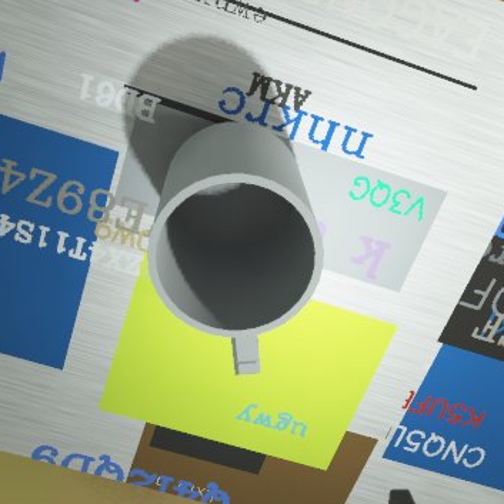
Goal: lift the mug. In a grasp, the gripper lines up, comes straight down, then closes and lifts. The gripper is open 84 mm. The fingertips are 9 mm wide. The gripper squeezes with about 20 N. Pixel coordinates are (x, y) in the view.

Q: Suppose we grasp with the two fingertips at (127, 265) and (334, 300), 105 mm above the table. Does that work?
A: No
